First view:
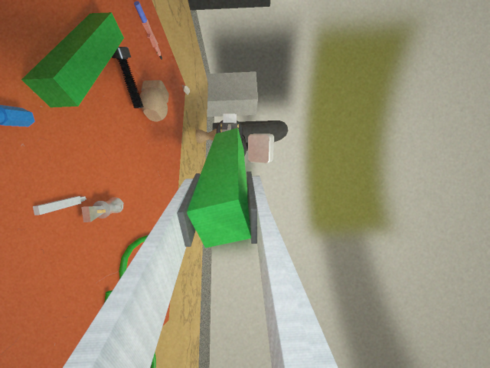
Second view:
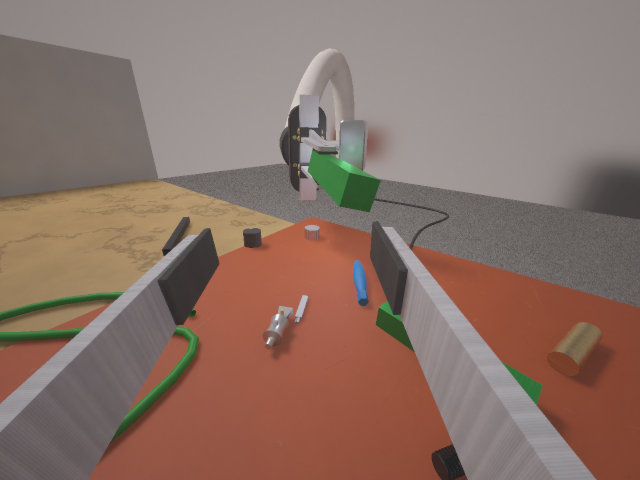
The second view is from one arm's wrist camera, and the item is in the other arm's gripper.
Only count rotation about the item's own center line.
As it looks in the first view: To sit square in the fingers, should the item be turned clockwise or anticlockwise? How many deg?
clockwise, 13°
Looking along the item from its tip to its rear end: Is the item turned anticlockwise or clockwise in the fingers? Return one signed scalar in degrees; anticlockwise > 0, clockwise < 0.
-13
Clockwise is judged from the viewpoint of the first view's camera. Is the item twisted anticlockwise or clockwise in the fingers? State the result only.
anticlockwise
